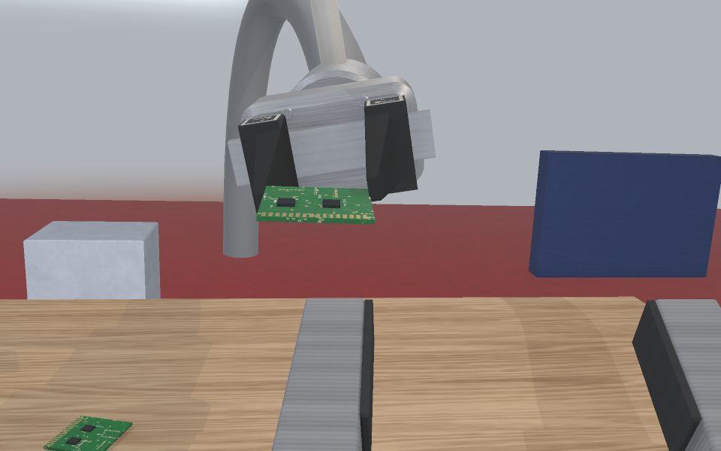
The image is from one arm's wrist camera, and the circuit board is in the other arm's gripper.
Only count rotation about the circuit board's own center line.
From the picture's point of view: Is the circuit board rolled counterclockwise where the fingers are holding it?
No
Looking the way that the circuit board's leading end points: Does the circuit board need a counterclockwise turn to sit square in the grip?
No
